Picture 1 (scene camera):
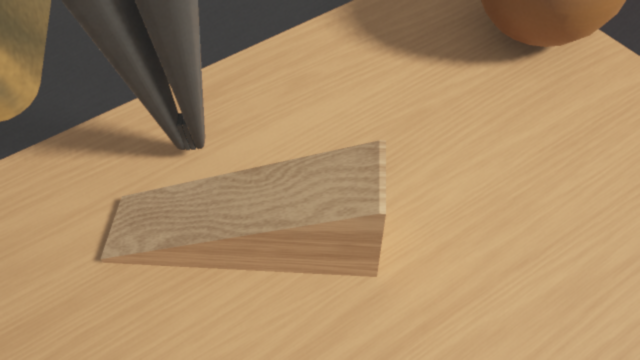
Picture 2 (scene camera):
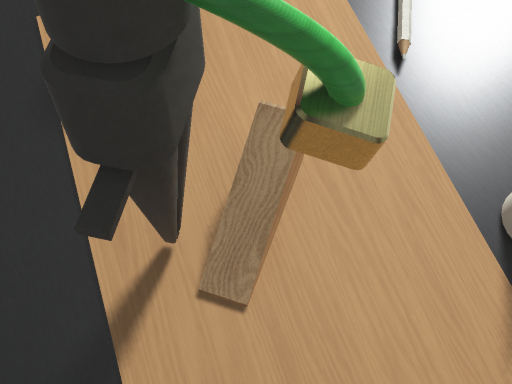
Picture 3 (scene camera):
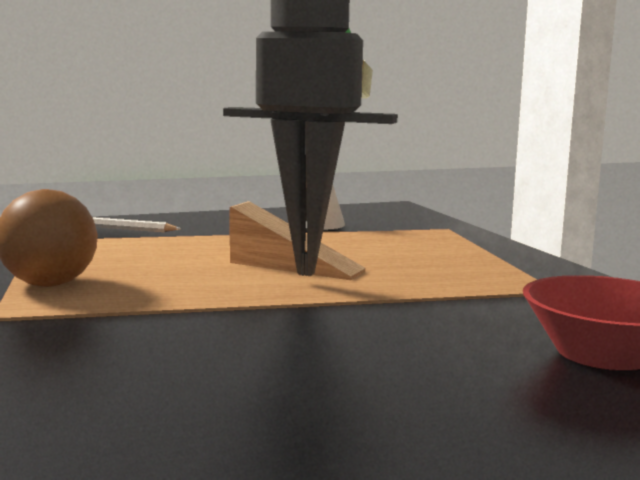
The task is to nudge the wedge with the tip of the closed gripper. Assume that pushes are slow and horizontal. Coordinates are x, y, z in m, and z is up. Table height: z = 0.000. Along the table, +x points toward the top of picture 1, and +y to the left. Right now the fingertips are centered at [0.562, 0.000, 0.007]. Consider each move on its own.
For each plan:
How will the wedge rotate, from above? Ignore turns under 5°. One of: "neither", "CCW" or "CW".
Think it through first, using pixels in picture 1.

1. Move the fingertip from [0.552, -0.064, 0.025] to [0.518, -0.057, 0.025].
Center of mass: [278, 218]
Path: [347, 132] to [328, 210]
Looking along the push, its line passes 0.018 m left of the center of mass.
Pushing on the left turns it clockwise.
Answer: CW

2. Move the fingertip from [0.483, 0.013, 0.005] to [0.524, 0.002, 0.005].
Center of mass: [278, 218]
Path: [118, 334] to [171, 227]
Looking along the push, its line passes 0.041 m left of the center of mass.
Pushing on the left turns it clockwise.
Answer: CW

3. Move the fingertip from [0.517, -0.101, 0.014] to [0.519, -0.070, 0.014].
Center of mass: [278, 218]
Path: [454, 227] to [366, 223]
The line of the push goes through the center of mass.
That leaves almost no lever to turn it.
Answer: neither

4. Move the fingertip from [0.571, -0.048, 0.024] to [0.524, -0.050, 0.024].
Center of mass: [278, 218]
Path: [304, 98] to [307, 197]
Looking along the push, its line passes 0.011 m left of the center of mass.
Pushing on the left turns it clockwise.
Answer: CW

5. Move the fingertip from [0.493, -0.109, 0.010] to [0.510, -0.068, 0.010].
Center of mass: [278, 218]
Path: [485, 296] to [361, 253]
The line of the push goes through the center of mass.
That leaves almost no lever to turn it.
Answer: neither

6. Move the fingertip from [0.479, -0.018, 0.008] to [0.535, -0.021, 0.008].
Center of mass: [278, 218]
Path: [210, 342] to [235, 196]
Looking along the push, its line passes 0.019 m left of the center of mass.
Pushing on the left turns it clockwise.
Answer: CW
